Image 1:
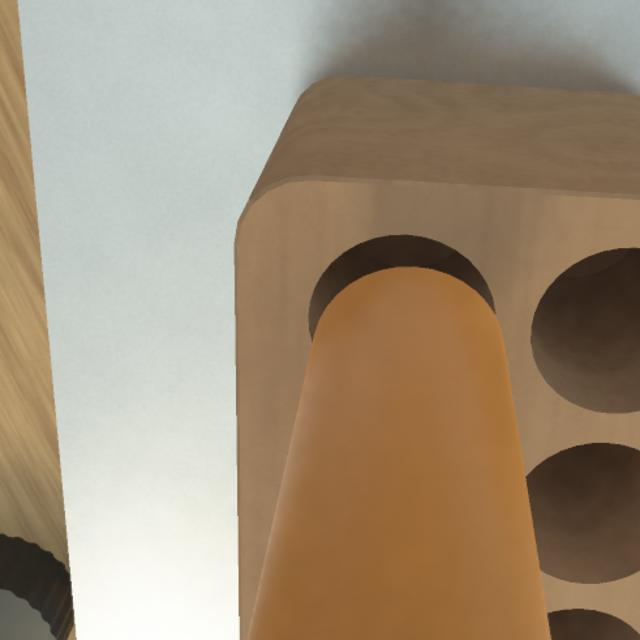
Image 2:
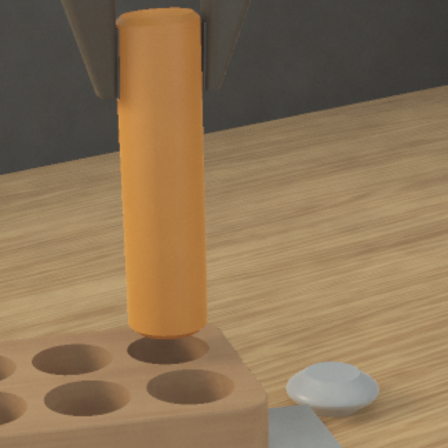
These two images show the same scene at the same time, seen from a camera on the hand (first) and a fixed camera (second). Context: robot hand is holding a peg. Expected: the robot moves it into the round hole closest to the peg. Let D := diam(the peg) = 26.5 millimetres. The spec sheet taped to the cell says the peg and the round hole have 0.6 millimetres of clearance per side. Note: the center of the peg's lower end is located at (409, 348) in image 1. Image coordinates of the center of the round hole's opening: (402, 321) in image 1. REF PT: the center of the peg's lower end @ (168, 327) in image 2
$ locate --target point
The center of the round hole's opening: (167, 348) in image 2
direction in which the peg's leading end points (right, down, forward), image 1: [-0.02, -0.38, 0.92]
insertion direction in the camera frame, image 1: [-0.02, -0.38, 0.92]
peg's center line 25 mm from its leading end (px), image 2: (165, 256)
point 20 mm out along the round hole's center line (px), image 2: (165, 293)
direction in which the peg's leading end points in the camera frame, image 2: [0.09, 0.93, 0.35]
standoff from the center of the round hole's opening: 0.84 cm
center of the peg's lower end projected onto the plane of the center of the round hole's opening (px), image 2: (168, 349)
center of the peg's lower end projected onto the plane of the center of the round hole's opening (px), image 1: (409, 321)
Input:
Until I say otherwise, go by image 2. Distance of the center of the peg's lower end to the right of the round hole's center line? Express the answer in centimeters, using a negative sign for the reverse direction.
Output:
+0.04
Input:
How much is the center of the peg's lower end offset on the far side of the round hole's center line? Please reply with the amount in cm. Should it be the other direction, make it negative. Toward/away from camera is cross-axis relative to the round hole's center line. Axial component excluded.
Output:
-0.11
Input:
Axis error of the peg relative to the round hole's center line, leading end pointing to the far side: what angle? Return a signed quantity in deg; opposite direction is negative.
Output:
+0.1
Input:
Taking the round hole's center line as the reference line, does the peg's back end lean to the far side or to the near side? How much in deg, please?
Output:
0.1° to the near side
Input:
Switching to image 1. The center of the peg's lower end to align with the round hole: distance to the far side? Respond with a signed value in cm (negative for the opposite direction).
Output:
+0.02
